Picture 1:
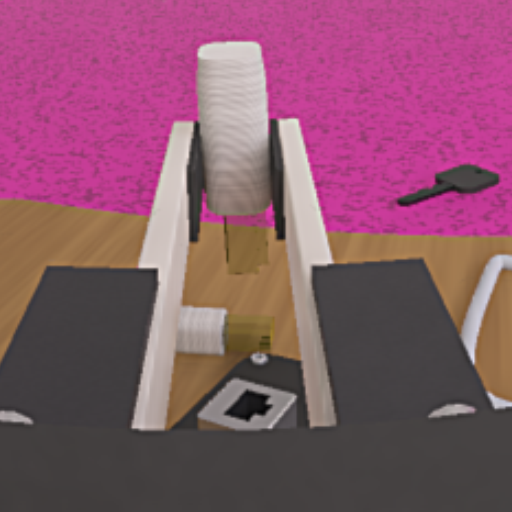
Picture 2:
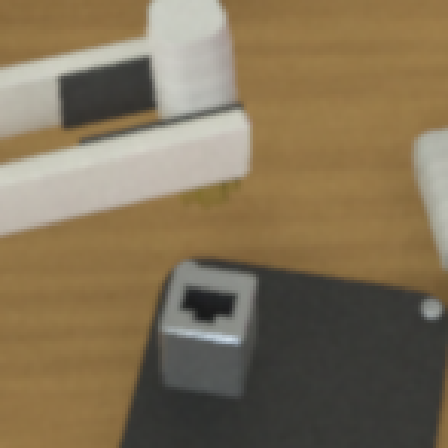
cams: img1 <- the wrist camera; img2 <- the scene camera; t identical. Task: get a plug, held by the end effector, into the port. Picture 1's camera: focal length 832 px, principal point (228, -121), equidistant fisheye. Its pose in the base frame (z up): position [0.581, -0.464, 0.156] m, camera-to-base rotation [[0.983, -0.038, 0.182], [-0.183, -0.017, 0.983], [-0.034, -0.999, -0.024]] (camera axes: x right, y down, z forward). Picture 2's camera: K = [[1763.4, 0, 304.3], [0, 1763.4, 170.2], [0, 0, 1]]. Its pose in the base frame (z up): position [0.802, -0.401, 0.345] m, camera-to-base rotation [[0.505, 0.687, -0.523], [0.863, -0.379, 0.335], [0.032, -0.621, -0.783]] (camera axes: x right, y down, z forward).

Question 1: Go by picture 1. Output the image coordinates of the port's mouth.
(247, 405)
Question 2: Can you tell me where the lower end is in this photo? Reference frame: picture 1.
(243, 261)
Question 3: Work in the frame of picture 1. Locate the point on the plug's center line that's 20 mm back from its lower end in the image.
(237, 180)
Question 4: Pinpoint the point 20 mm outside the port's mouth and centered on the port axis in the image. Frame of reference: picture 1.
(245, 338)
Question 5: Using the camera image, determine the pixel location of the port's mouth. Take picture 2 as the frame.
(208, 301)
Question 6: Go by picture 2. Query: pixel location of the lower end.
(206, 186)
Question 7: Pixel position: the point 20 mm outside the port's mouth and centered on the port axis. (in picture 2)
(207, 247)
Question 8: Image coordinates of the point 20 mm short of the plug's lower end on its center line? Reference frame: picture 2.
(199, 121)
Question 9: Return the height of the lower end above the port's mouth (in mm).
40.6 mm
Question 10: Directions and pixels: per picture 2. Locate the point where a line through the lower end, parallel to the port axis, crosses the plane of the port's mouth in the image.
(208, 302)
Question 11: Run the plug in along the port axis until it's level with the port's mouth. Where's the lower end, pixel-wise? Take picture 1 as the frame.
(247, 405)
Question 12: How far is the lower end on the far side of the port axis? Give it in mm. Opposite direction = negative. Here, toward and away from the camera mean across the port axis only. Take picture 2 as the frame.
-0.1
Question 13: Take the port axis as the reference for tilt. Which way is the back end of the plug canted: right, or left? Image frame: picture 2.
It's canted left.
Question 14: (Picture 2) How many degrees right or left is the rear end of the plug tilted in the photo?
3° left.
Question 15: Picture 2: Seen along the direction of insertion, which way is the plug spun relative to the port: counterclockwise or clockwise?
It's spun counterclockwise.
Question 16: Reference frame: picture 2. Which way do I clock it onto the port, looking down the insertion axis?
Clockwise
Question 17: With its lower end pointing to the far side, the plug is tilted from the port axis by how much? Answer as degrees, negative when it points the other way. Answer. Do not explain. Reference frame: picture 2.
-1
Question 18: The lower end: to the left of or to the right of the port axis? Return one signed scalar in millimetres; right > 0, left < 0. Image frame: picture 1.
+0.1
